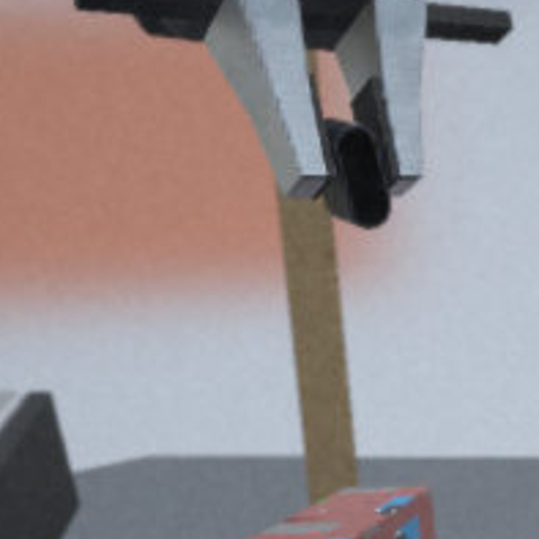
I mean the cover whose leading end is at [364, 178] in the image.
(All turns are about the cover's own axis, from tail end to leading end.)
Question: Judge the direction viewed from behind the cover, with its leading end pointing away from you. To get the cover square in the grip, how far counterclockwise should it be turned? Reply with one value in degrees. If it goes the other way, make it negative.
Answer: 17
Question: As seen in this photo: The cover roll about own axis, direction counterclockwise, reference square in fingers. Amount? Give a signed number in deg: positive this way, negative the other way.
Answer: 17
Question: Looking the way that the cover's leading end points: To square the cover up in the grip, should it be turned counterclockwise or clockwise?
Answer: Counterclockwise
